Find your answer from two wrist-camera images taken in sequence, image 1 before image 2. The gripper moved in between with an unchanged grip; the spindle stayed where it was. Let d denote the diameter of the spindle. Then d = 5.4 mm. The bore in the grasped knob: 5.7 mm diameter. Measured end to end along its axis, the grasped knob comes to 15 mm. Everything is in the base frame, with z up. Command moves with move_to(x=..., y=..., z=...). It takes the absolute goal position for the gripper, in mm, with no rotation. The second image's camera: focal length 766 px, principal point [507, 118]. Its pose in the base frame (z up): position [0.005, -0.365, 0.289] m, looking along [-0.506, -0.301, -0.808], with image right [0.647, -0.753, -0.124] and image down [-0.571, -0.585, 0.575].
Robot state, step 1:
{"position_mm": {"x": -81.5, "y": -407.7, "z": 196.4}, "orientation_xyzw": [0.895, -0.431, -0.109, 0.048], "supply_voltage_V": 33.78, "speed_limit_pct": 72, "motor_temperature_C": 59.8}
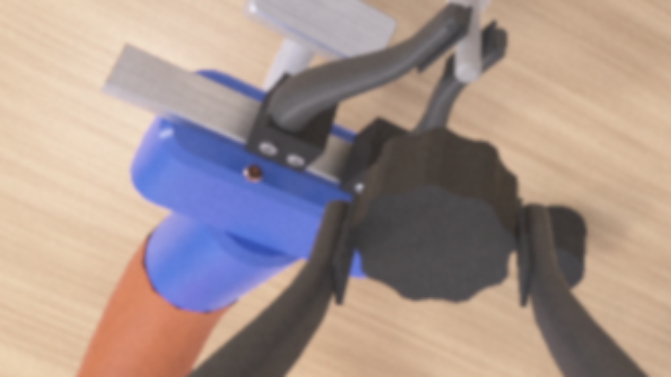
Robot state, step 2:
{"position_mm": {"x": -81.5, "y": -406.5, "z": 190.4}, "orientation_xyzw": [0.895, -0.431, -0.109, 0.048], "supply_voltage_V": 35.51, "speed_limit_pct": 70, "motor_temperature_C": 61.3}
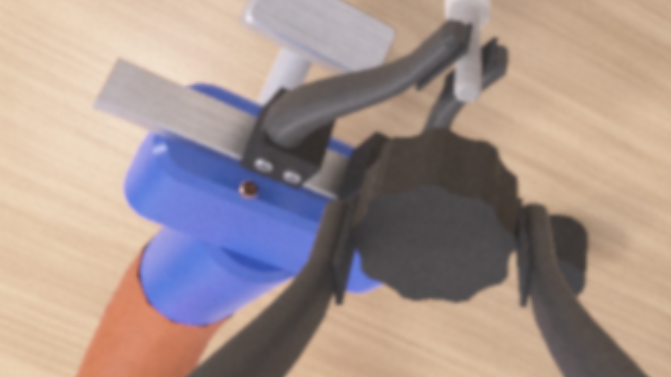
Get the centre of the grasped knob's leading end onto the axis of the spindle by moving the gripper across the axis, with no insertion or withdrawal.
move_to(x=-78.7, y=-410.0, z=189.7)

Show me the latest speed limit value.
70%

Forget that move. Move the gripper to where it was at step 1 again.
move_to(x=-81.5, y=-407.7, z=196.4)
